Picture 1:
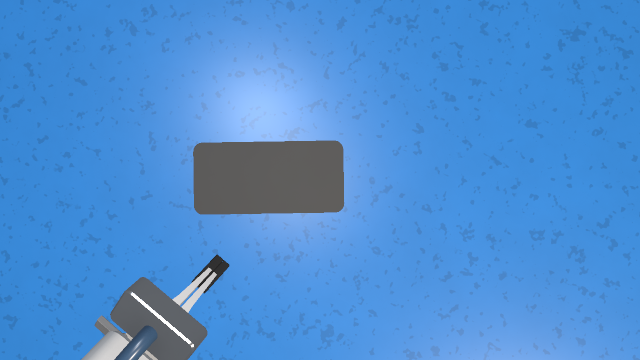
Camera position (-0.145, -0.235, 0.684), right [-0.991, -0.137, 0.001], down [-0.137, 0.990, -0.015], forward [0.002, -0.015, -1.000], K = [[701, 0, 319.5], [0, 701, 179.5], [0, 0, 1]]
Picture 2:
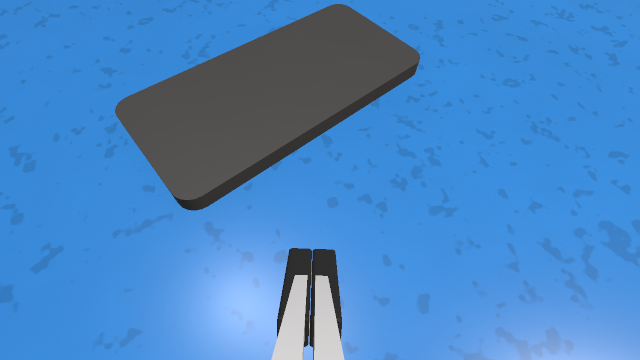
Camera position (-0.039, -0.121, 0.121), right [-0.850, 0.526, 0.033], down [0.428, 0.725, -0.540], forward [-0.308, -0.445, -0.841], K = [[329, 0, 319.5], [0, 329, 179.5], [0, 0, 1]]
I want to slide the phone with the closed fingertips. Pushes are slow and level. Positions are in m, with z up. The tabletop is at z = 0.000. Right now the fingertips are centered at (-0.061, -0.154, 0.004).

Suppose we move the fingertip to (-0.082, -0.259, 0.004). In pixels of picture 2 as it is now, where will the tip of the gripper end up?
(243, 73)

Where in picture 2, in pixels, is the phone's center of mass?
(281, 85)

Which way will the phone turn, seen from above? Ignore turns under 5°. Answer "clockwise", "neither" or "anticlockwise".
clockwise
